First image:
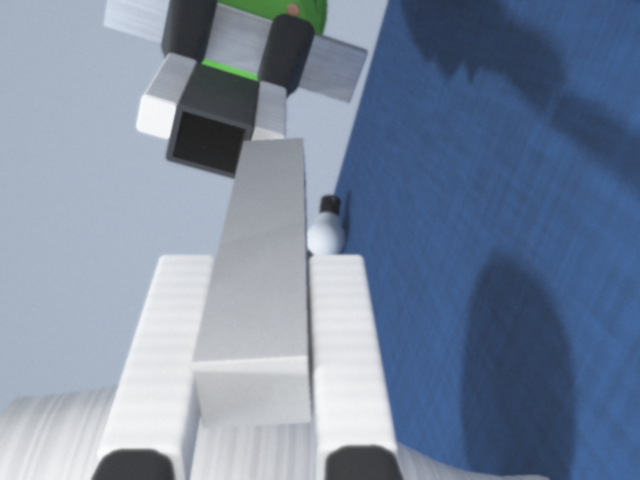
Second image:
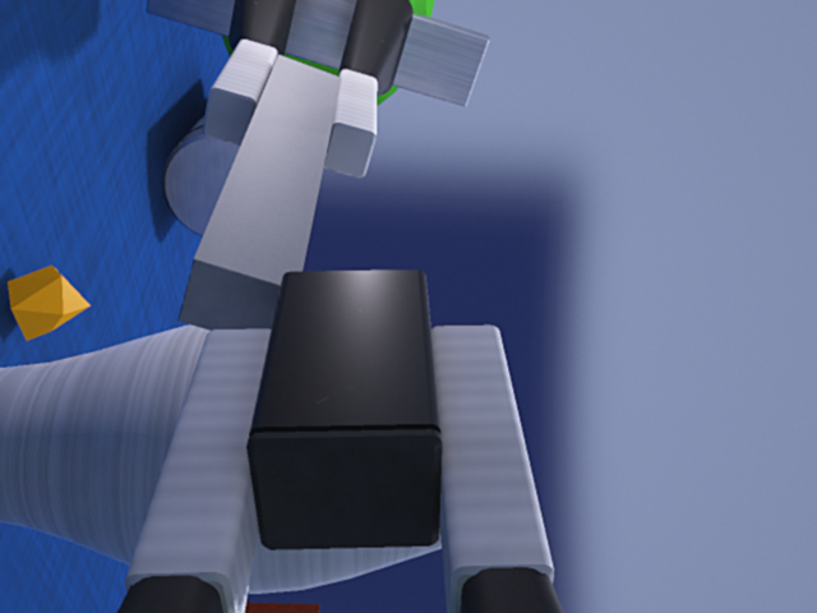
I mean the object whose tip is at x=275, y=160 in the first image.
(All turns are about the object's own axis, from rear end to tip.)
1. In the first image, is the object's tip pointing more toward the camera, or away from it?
away
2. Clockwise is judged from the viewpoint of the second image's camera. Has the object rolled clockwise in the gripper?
yes
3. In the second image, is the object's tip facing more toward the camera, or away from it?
toward
